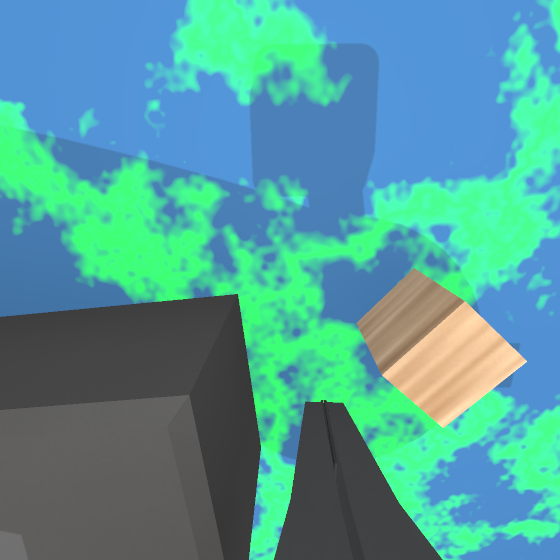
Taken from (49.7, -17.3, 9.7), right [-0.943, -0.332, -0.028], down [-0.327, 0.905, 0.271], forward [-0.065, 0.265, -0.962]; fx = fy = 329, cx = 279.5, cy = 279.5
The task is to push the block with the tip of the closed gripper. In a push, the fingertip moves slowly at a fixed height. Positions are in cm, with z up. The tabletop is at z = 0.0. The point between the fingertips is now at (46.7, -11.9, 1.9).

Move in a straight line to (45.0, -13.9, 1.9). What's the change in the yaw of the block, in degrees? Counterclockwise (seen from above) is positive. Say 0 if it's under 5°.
16
